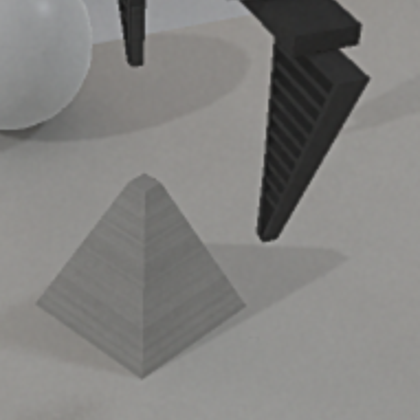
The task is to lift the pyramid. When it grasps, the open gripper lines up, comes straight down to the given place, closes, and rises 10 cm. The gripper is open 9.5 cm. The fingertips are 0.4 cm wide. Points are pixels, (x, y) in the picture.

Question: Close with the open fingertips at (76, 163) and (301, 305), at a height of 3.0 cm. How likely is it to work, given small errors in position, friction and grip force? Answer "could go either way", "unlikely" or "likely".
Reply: likely
